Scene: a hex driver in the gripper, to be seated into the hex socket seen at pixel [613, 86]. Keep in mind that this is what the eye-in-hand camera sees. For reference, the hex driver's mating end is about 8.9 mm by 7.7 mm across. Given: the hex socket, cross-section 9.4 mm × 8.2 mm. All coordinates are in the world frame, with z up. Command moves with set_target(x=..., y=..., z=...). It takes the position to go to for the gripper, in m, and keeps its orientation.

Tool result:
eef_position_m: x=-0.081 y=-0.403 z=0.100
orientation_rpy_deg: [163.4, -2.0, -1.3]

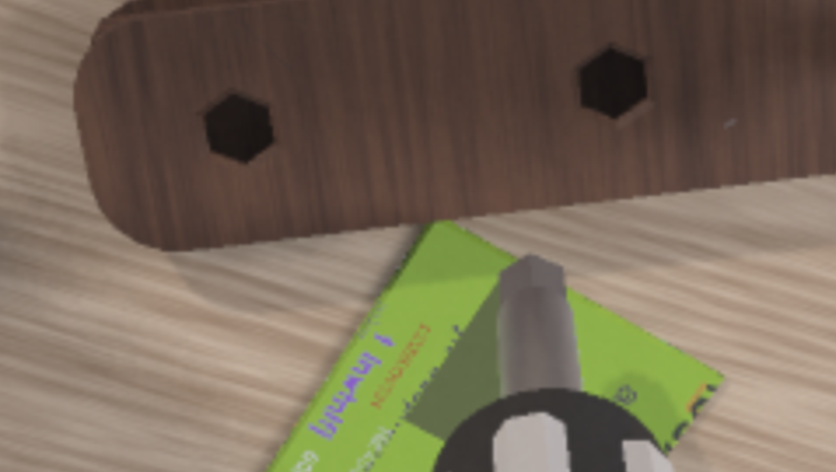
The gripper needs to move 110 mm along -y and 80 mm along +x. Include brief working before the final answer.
Now at x=-0.081 y=-0.403 z=0.100
Move by x=0.080 y=-0.110 z=0.000
x: -0.081 + 0.080 = -0.001
y: -0.403 - 0.110 = -0.513
z: 0.100 + 0.000 = 0.100
Final answer: set_target(x=-0.001, y=-0.513, z=0.100)

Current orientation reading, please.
[163.4, -2.0, -1.3]
